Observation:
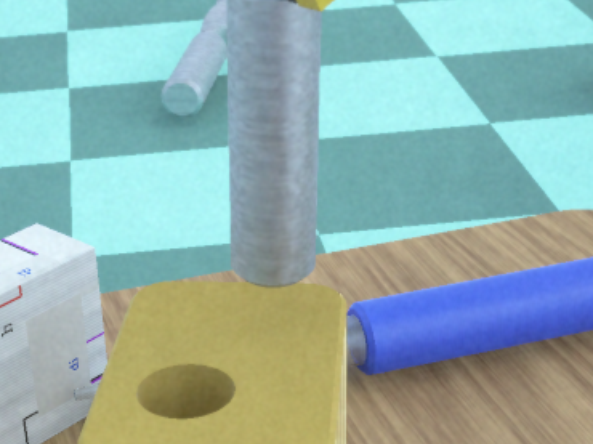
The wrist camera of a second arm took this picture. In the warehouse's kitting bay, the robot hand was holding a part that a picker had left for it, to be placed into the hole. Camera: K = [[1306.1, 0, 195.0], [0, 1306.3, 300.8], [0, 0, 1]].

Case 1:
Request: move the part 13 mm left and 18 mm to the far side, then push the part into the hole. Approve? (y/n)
No. That move goes the wrong way. Swing the part's tail end 3° to the far side, pivoting on its bottom. Shift the part 13 mm left and 18 mm to the near side. Then push it straight in.
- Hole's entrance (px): (185, 390)
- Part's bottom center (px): (273, 269)
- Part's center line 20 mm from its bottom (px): (273, 143)
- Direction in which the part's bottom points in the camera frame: [0.03, 0.84, 0.54]
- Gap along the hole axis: 8 mm
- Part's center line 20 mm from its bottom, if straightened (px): (268, 140)
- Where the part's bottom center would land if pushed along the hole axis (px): (274, 320)
